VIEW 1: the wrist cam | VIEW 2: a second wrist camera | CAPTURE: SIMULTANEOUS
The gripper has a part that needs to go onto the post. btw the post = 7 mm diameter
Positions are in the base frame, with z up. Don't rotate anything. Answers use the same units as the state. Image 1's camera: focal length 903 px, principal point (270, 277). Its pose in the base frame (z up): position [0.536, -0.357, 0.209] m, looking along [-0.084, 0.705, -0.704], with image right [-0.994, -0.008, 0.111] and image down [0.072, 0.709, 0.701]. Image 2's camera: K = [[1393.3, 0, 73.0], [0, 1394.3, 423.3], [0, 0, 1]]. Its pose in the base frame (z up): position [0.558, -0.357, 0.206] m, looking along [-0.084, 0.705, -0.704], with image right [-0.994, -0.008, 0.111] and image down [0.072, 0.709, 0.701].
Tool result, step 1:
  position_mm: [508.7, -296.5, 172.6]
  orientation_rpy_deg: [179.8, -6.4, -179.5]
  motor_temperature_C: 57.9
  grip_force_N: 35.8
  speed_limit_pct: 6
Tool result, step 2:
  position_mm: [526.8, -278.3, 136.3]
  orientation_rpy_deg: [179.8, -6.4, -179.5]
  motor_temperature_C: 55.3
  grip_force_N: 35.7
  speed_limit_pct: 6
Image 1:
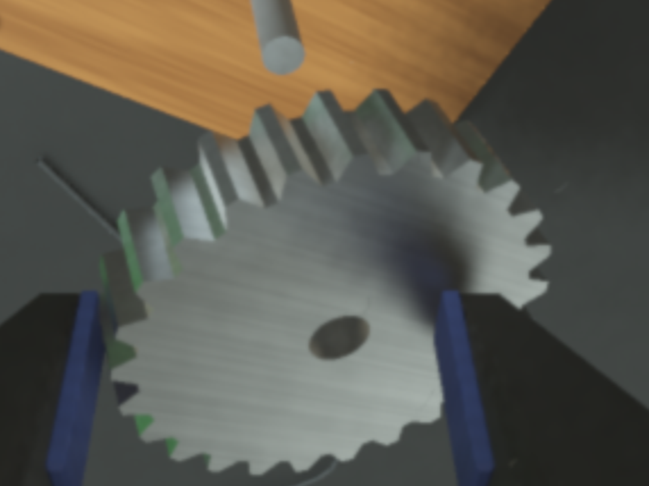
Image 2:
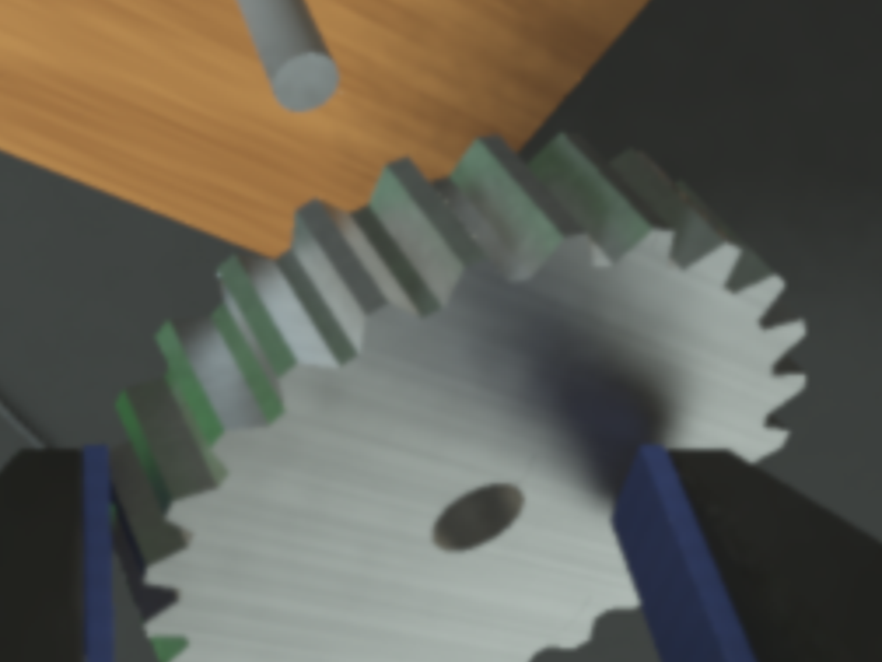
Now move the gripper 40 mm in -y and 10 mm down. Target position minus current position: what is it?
[0.0, -40.0, -10.0]
